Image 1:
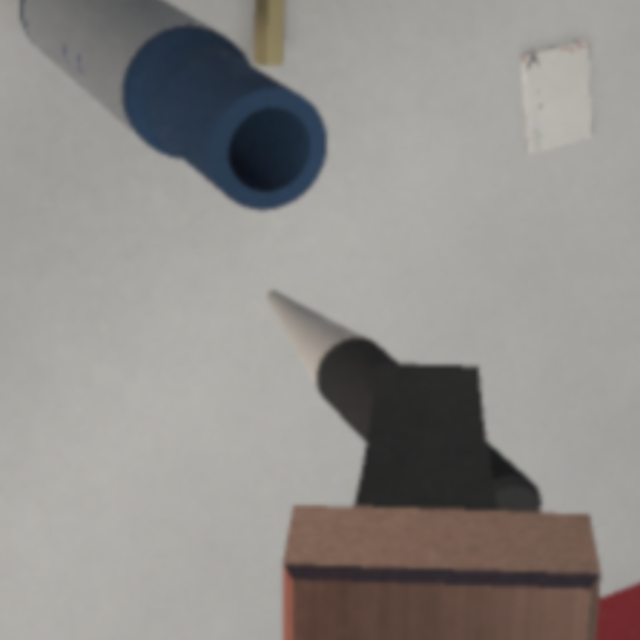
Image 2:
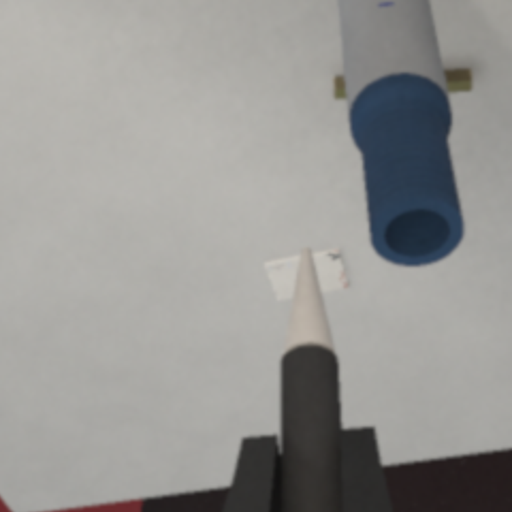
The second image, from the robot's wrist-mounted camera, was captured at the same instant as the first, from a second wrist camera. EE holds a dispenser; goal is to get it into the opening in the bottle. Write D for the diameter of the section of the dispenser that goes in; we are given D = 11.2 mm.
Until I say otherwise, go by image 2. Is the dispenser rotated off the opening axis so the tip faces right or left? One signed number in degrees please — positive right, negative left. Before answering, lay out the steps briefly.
Tip at [306, 250]
50 mm back along its center line: [311, 436]
If it were straight, that would be at [314, 435]
The difference has a component of 2.8 px left
At about 5.23 px/mm, that's 2.8 / 5.23 = 0.5 mm
Its back end leans asin(0.5 / 50) = 1° that way, so its tip points right
Final answer: 1

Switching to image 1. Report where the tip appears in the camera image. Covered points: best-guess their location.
[272, 296]

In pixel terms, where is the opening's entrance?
[269, 150]

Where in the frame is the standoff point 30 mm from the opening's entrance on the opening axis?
[344, 203]

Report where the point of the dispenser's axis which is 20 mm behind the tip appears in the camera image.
[319, 341]

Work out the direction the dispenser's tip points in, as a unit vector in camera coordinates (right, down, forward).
[-0.47, -0.34, 0.81]

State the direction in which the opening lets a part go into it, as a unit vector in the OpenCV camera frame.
[-0.47, -0.33, 0.82]

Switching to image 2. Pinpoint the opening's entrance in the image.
[417, 233]

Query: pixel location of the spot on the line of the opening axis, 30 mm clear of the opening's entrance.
[432, 334]

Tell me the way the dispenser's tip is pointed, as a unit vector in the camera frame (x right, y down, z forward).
[-0.03, -0.75, 0.66]

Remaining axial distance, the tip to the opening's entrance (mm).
3.4 mm

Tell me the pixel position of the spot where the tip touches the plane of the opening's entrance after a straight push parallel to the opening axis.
[305, 240]

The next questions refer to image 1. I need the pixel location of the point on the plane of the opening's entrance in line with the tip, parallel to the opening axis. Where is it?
[265, 289]

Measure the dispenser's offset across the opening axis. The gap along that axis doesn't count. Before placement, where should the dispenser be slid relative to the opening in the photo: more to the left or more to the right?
It should be slid more to the right.
